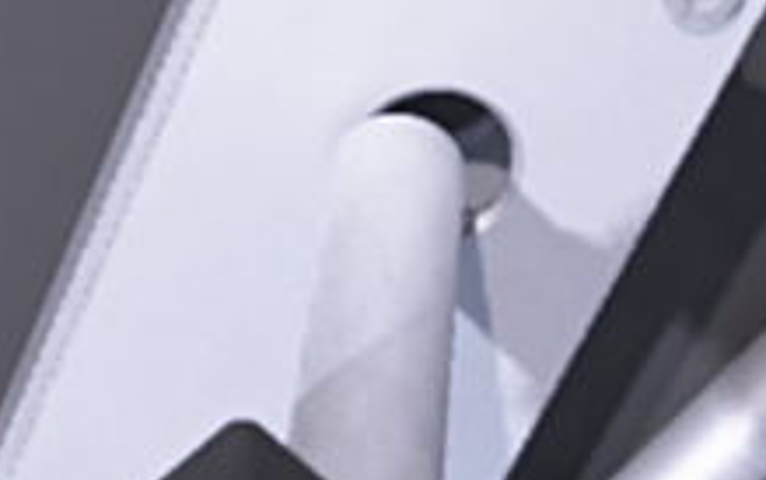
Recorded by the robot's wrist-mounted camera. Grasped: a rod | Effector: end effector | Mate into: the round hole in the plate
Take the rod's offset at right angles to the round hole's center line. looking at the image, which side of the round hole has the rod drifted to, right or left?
left

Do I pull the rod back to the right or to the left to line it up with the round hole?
right

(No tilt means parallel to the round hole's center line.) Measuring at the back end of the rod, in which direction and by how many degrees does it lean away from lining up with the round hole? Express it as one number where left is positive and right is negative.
+4.7°

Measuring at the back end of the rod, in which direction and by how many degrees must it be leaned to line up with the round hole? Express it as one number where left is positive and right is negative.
-4.7°

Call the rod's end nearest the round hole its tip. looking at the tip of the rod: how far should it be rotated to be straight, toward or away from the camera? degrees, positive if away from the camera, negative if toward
+5.0°

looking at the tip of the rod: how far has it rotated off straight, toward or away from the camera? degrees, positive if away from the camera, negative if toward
-5.0°
